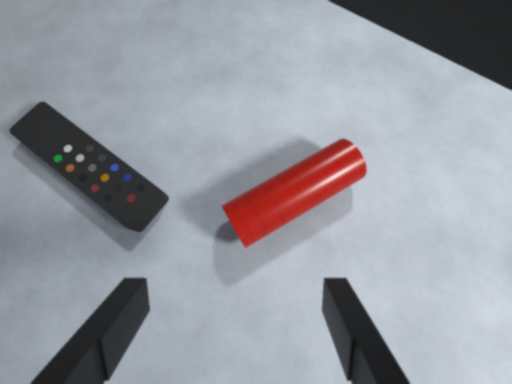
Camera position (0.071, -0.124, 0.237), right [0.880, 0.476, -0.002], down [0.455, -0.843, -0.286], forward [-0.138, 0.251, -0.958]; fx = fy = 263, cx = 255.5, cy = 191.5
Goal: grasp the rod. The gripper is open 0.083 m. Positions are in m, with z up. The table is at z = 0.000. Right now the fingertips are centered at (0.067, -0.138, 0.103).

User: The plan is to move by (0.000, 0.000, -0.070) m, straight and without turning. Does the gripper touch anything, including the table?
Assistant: No

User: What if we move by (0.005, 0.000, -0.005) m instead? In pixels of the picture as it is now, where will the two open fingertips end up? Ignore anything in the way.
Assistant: (161, 298) and (329, 298)

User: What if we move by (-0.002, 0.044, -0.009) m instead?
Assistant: (198, 216) and (348, 216)

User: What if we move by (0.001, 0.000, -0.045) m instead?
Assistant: (177, 288) and (306, 288)

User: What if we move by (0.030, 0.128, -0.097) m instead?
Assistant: (294, 173) and (383, 172)

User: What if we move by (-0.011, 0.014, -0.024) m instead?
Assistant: (163, 258) and (306, 258)
